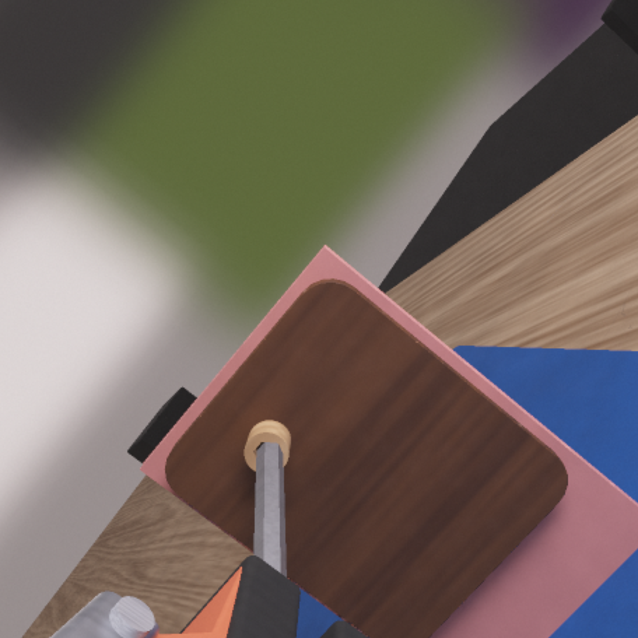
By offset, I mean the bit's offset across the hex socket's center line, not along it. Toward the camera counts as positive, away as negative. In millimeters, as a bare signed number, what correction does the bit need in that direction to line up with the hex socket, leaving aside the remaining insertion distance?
-4.9
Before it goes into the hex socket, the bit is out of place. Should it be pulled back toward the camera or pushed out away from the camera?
Pushed out
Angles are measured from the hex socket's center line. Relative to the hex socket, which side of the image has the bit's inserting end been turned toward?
Left
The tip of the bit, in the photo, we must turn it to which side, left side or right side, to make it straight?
right
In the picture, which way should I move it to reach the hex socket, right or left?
left
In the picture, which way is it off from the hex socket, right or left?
right
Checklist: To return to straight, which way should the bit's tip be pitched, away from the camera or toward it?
The tip should be pitched 9° away from the camera.
